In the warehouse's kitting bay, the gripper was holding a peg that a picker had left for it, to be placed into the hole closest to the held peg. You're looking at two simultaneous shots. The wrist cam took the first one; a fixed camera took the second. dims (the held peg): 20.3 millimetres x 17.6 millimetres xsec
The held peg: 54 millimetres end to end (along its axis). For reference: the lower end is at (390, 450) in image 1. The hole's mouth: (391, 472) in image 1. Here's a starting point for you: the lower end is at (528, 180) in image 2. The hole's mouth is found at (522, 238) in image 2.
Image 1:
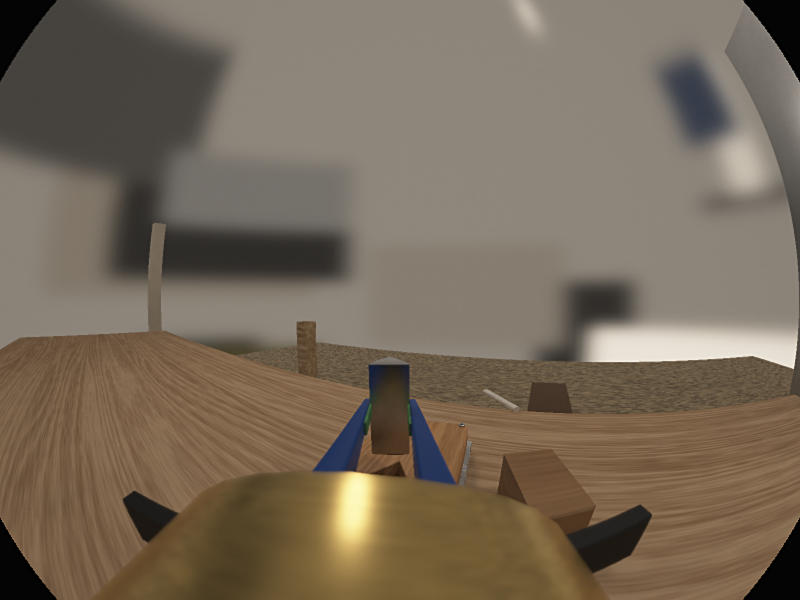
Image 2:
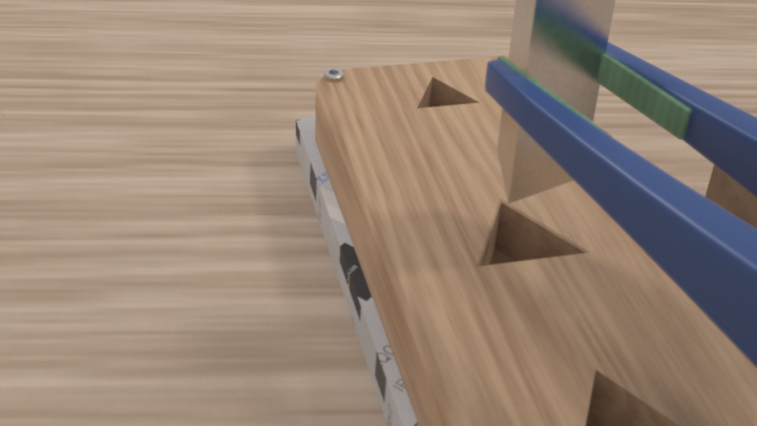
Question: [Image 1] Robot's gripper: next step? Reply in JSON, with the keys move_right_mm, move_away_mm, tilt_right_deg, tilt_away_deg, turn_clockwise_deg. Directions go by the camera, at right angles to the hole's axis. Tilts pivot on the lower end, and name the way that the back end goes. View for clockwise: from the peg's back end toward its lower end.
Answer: {"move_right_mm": 0.3, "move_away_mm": -0.6, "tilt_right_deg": 0, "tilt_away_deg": 0, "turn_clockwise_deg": 18}
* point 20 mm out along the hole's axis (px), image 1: (391, 444)
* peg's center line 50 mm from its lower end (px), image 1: (389, 367)
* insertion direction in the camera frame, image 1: [0.00, 1.00, 0.00]
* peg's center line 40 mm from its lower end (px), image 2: (553, 13)
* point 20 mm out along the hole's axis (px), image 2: (534, 164)
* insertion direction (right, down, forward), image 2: [-0.05, 0.80, 0.60]
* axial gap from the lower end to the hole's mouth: 15.5 mm
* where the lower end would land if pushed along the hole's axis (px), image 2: (519, 237)
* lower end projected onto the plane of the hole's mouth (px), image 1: (391, 472)
